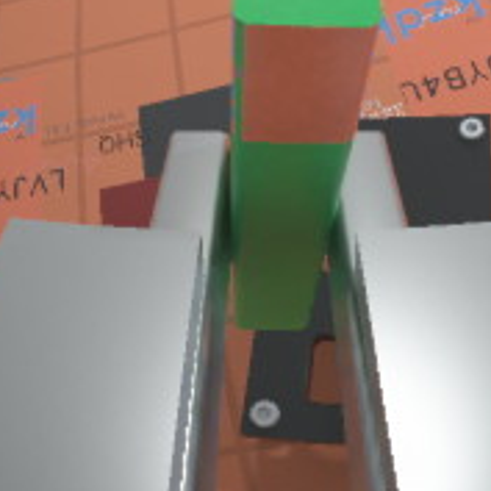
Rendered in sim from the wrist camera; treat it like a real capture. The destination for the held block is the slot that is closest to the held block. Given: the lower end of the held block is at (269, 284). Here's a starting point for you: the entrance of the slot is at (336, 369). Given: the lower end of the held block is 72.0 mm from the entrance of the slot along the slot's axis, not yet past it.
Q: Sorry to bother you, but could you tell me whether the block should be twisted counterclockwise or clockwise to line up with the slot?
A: Clockwise
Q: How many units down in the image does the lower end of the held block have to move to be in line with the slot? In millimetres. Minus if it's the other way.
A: -3.1
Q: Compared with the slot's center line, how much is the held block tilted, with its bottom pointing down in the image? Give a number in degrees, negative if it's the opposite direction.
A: 1
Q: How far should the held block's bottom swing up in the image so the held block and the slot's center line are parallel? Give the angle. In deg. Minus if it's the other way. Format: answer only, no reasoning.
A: 1
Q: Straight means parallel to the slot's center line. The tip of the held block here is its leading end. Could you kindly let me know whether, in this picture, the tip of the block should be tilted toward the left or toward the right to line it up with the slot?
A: The tip should be tilted toward the right.
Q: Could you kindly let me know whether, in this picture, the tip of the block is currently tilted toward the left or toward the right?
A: The tip is tilted toward the left.
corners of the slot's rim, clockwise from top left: (311, 334), (367, 336), (362, 404), (304, 401)
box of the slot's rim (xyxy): [304, 334, 367, 404]
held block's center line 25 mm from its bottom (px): (277, 212)
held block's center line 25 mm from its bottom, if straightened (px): (227, 216)
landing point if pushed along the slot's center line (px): (335, 381)
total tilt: 14°
